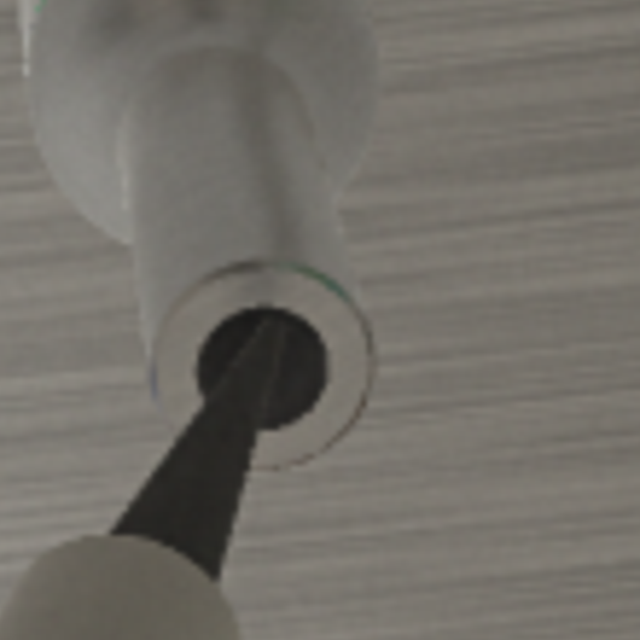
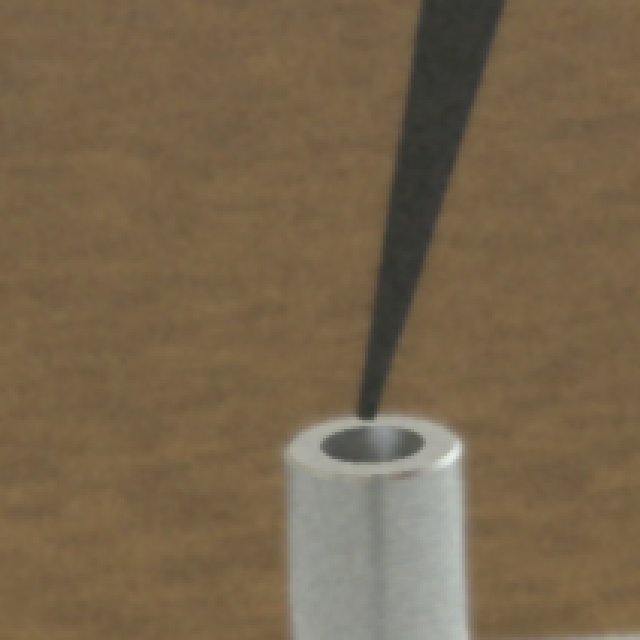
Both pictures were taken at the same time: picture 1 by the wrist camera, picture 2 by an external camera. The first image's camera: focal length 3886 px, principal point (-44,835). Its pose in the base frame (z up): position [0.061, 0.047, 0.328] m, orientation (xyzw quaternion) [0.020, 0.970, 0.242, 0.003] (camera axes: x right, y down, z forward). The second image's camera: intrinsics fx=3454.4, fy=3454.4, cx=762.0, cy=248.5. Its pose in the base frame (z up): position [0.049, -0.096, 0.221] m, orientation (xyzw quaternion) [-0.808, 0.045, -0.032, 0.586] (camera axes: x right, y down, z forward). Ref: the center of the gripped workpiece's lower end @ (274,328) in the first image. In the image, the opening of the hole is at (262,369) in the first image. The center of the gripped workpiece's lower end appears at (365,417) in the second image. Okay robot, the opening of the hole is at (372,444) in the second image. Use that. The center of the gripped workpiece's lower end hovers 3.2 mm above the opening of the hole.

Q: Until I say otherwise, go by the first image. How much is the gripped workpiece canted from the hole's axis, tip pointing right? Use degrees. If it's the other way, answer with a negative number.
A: 14
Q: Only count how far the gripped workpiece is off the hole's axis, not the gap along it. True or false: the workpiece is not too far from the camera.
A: True
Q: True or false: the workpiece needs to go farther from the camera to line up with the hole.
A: True
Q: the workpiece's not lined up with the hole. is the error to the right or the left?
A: to the right
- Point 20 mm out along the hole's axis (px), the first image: (293,521)
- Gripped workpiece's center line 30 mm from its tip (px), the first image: (157,569)
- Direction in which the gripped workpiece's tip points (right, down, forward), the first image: [0.24, -0.47, 0.85]
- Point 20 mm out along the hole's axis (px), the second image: (361,158)
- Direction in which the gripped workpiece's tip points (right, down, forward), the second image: [-0.24, 0.93, 0.27]
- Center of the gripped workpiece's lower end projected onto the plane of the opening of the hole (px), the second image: (367,463)
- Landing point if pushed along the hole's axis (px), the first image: (269,306)
